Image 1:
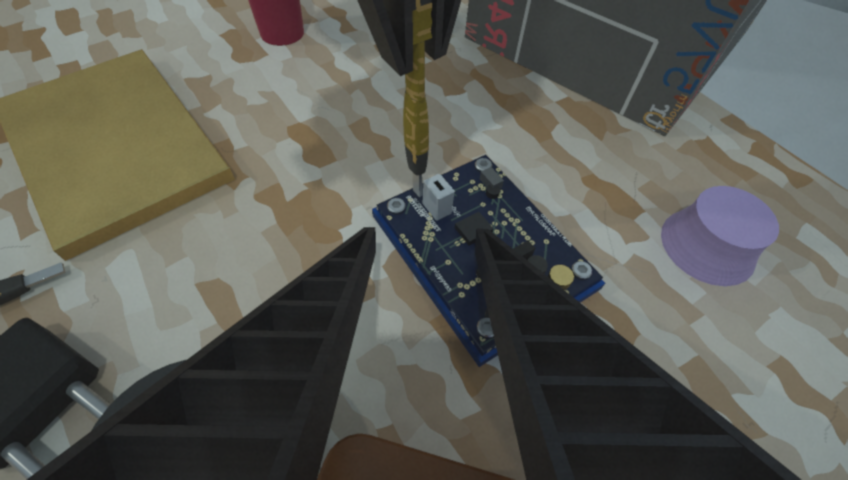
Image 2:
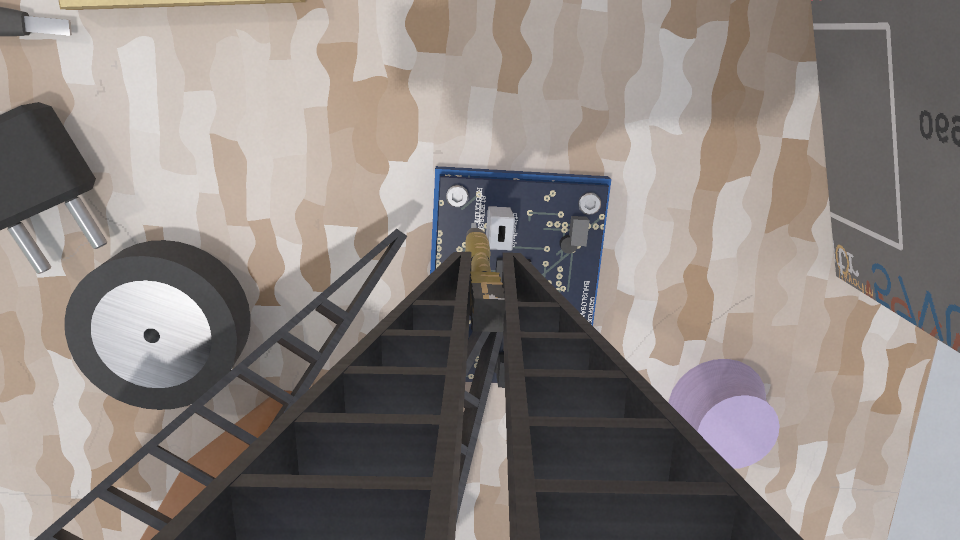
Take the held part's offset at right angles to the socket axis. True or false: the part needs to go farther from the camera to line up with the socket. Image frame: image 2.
True
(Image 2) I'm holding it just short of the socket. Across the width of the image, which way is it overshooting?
To the left.
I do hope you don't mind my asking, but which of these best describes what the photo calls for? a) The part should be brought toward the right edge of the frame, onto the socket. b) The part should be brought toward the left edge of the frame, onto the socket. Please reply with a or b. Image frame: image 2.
a
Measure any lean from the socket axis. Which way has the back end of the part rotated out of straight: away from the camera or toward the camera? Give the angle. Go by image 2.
Toward the camera, 3°
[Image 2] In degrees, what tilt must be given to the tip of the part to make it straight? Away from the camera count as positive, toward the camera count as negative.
-3°
